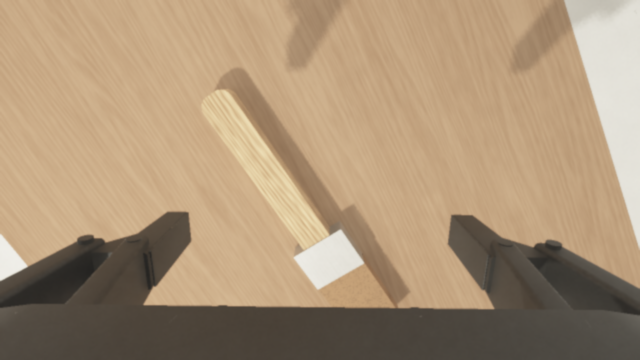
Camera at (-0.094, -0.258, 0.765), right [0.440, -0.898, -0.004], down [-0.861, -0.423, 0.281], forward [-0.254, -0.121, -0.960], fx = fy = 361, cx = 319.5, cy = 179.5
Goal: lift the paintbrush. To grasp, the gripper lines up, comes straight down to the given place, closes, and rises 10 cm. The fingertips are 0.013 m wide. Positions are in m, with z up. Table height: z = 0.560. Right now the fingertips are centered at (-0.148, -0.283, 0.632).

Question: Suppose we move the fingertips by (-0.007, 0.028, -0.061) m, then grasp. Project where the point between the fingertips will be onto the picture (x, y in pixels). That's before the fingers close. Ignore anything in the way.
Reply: (269, 172)

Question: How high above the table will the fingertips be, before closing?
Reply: 0.011 m

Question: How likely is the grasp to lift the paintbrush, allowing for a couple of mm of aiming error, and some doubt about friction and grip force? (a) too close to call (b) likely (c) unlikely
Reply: a

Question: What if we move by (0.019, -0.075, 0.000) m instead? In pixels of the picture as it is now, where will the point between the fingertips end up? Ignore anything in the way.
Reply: (502, 264)

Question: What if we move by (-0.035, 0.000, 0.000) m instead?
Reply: (283, 295)

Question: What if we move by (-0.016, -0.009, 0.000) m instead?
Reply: (323, 268)

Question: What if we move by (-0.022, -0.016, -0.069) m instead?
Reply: (328, 223)
